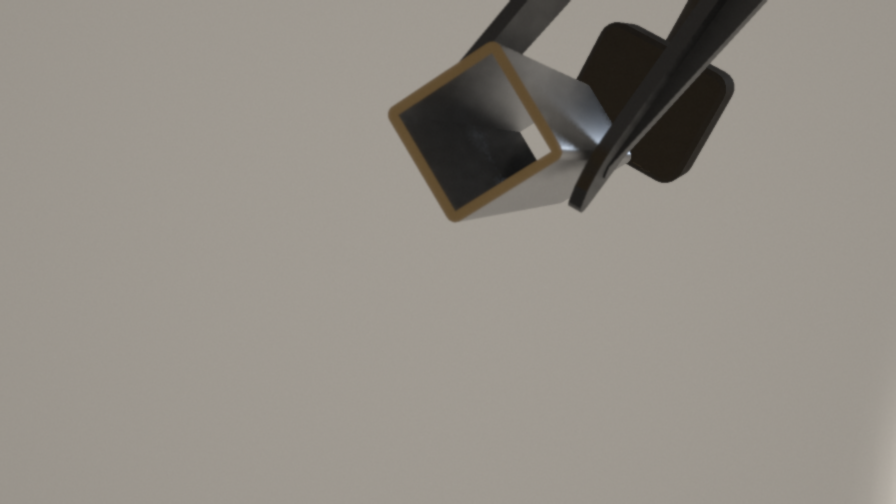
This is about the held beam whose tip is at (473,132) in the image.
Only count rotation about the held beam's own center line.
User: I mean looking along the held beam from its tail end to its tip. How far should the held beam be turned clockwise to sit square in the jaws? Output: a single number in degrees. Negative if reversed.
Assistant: 30

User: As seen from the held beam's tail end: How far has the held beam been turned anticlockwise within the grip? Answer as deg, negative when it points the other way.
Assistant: 30

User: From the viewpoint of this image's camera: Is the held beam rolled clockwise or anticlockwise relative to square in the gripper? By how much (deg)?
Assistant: Clockwise, 30 degrees

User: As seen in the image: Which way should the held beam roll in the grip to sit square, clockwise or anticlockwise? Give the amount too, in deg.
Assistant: Anticlockwise, 30 degrees
